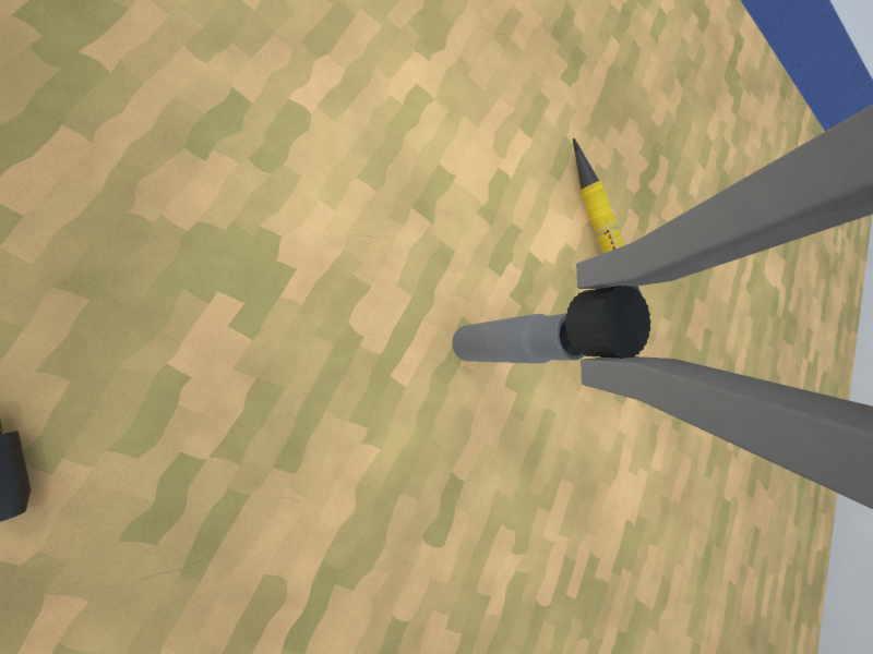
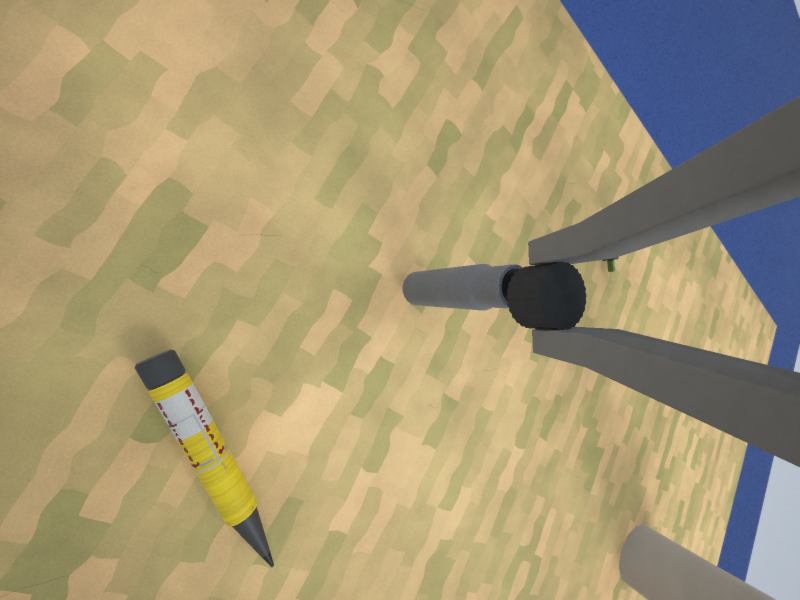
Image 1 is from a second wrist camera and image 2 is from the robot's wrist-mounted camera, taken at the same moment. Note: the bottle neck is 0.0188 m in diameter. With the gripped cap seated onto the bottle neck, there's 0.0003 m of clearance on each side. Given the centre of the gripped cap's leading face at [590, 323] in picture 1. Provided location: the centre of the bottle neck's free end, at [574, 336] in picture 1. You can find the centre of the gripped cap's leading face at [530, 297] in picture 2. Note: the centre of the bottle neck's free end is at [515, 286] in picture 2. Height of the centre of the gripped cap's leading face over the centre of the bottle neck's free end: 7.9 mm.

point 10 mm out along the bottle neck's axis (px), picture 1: [595, 334]
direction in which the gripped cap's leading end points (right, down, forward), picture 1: [-0.43, 0.02, 0.90]
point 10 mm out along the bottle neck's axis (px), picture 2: [534, 286]
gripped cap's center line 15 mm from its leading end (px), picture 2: [563, 295]
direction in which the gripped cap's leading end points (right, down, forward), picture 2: [-0.43, 0.02, 0.90]
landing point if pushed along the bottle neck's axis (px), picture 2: [515, 297]
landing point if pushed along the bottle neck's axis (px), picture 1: [573, 325]
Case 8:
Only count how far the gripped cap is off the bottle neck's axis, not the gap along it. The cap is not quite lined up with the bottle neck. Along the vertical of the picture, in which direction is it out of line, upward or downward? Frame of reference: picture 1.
Upward
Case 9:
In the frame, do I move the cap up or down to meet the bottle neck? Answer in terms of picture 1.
down
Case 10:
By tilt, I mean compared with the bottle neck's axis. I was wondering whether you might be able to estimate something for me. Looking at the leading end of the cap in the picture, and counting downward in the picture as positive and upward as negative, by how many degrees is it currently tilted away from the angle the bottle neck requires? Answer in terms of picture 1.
-3°
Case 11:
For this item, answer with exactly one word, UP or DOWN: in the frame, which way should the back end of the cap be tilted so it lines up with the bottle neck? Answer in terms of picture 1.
UP
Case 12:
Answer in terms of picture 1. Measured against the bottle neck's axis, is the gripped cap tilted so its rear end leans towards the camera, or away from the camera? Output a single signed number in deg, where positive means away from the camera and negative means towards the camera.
1
